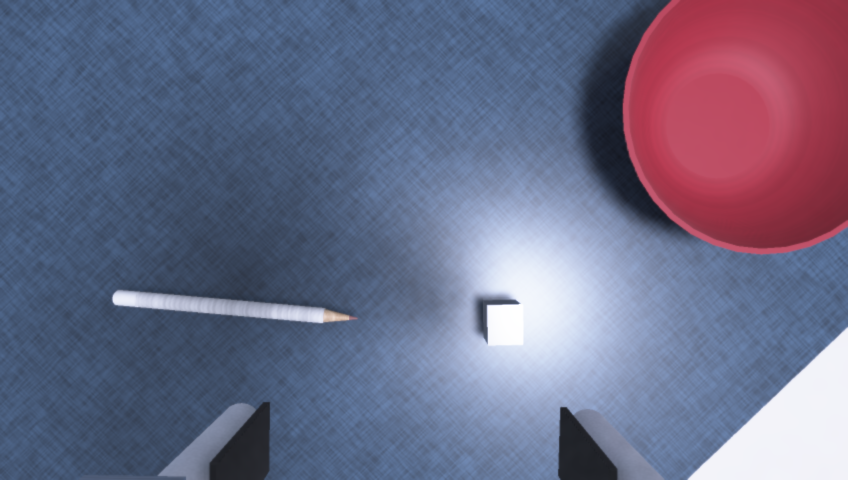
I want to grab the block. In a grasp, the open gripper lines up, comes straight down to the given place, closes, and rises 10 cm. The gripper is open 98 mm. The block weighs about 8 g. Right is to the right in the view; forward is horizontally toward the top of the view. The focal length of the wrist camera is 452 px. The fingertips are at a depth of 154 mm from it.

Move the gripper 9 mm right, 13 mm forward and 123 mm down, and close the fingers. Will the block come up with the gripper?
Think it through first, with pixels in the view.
Open fingertips: (350, 321) and (511, 324)
Their height above the table: 6 mm
Way in: a finger hits the block at (515, 344).
Answer: No.
